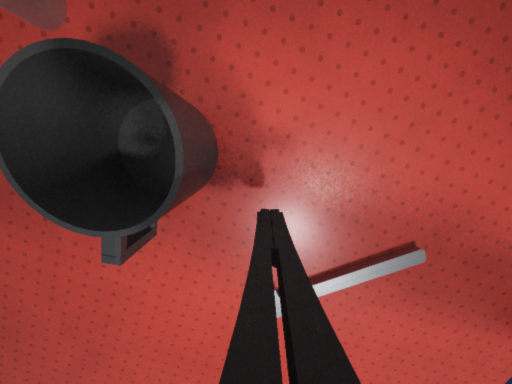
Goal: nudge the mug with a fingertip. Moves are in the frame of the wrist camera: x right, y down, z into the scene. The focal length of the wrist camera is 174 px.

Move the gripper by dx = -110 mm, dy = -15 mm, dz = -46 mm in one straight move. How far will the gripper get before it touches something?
About 51 mm
